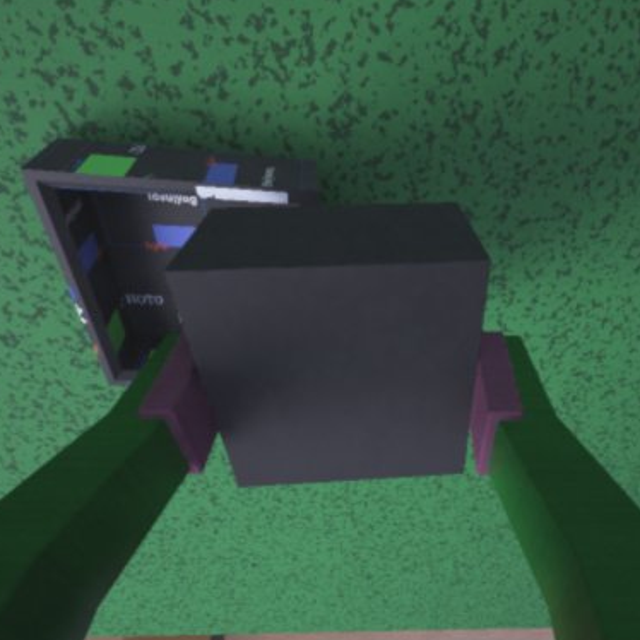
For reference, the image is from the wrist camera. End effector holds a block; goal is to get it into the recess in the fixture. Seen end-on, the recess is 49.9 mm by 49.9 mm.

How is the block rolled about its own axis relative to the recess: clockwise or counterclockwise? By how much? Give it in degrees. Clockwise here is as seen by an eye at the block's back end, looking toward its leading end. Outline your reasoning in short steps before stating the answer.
Across its leading end, its midline runs from [239, 317] to [449, 309]
Matched to the recess, that would run from [237, 306] to [447, 320]
So it's rolled about 7° counterclockwise
Final answer: Counterclockwise, 7°
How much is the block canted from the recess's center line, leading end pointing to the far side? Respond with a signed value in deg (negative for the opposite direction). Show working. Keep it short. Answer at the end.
If it were straight, the block would be seen about 34° from end-on
It's seen about 29° from end-on
Its back end leans 34 - 29 = 5° to the near side, so its leading end points to the far side
Final answer: 5
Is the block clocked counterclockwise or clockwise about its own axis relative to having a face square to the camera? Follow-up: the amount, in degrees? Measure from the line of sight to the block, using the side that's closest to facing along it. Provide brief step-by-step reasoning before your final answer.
Across its leading end, its midline runs from [239, 317] to [449, 309]
Square to the camera, that would run from [237, 308] to [448, 318]
So it's rolled about 5° counterclockwise
Final answer: Counterclockwise, 5°
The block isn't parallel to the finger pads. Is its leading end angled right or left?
Left
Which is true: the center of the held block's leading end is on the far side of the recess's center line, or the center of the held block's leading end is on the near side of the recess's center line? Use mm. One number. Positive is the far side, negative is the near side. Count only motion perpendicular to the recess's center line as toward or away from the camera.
-10.6
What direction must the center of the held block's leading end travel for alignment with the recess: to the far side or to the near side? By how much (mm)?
Far side, 10.6 mm
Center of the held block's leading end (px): [345, 313]
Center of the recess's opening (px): [201, 300]
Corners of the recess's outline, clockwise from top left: [50, 191], [301, 207], [304, 374], [120, 375]
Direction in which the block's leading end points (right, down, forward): [-0.08, -0.63, 0.77]
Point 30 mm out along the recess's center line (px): [180, 379]
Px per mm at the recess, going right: 4.3
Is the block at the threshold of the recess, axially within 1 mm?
No
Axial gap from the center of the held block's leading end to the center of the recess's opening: 14.5 mm
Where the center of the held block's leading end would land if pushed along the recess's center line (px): [341, 281]
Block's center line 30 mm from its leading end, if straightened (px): [357, 403]
